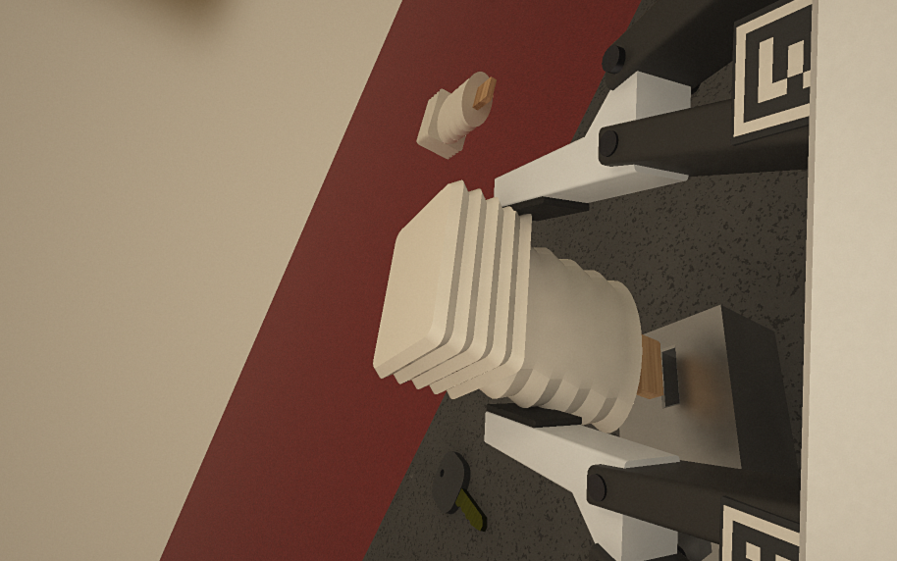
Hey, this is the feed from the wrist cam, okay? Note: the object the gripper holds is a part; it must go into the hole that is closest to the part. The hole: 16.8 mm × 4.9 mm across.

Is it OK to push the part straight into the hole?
Yes. It's lined up and straight, so guide it straight in.

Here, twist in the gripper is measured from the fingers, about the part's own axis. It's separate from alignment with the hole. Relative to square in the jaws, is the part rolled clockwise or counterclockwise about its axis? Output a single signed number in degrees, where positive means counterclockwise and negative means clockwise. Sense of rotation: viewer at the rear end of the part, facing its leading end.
22

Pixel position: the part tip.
(655, 370)

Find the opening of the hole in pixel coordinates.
(668, 376)

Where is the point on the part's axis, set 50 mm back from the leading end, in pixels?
(514, 315)

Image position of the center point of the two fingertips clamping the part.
(512, 310)

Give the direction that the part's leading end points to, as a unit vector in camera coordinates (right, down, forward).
[0.84, 0.33, 0.43]

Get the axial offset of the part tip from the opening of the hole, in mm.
5 mm

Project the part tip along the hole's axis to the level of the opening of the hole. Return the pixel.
(668, 375)
